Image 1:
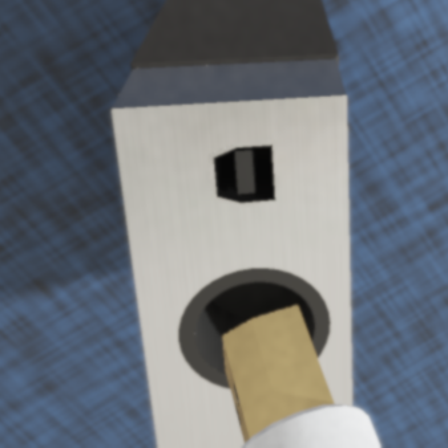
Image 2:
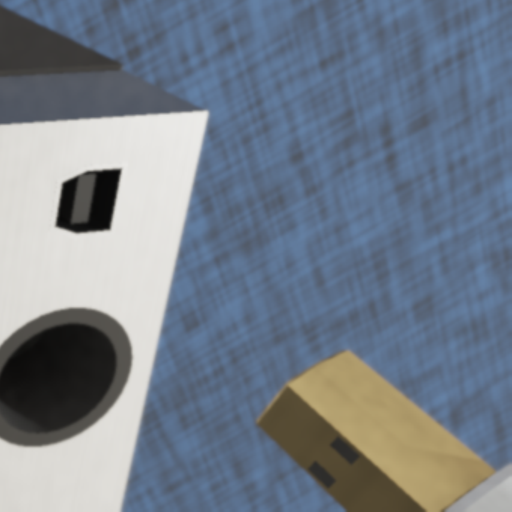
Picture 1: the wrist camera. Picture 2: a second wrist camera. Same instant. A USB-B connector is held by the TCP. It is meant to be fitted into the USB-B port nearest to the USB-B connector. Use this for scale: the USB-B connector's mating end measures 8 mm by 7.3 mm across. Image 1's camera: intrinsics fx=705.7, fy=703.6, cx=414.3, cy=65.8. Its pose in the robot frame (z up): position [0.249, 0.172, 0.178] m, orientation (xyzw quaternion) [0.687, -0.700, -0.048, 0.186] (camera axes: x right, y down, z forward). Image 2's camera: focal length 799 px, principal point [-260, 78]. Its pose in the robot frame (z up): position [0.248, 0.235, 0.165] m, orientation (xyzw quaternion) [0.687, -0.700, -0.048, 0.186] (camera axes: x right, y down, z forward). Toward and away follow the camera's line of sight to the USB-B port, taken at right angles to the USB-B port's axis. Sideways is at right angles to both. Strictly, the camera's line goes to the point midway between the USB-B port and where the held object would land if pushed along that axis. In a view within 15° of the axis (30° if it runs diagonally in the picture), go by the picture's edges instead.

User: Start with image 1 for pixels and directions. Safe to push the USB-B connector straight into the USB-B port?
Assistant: Not yet. Swing the USB-B connector's tail end 16° to the left and 15° nearer to the camera, pivoting on its tip. Shift the USB-B connector 2.5 mm to the left and 3.5 mm nearer to the camera. Then push it straight in.
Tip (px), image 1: [260, 339]
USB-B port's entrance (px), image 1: [244, 175]
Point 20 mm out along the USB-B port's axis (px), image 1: [239, 262]
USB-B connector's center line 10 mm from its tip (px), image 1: [290, 433]
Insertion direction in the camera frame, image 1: [-0.19, -0.32, 0.93]
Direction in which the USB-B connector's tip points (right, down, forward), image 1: [-0.42, -0.55, 0.73]
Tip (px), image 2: [296, 389]
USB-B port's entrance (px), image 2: [87, 201]
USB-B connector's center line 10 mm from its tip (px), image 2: [414, 495]
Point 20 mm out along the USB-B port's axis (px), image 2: [213, 300]
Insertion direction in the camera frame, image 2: [-0.19, -0.32, 0.93]
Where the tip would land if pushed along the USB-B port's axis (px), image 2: [98, 227]
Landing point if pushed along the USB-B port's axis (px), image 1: [262, 197]
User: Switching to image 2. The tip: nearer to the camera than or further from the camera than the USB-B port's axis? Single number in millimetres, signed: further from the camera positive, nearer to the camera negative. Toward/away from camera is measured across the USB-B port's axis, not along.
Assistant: 3.9
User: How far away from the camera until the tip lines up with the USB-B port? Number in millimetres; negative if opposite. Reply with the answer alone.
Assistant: -3.9
